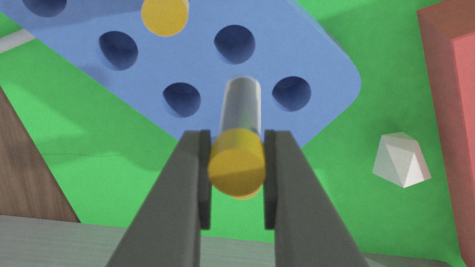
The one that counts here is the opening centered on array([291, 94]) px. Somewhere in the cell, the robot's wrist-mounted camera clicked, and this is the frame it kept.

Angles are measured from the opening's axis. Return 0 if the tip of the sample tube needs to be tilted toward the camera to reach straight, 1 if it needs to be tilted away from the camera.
0
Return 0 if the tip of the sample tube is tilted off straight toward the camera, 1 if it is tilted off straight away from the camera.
1
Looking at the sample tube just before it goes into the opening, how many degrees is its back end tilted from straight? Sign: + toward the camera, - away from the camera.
+2.8°
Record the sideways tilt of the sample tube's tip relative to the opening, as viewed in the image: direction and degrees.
Right, 4.9°
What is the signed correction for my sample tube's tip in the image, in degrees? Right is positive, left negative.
-4.9°
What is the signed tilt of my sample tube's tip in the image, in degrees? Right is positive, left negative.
4.9°
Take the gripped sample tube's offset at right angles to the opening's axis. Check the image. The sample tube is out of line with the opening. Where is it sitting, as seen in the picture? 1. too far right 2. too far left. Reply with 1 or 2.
2
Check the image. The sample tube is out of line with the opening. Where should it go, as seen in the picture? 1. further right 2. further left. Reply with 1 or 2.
1
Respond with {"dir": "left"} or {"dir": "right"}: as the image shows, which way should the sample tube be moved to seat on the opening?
{"dir": "right"}
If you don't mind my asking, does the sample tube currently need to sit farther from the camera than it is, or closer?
farther
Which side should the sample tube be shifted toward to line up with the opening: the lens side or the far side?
the far side
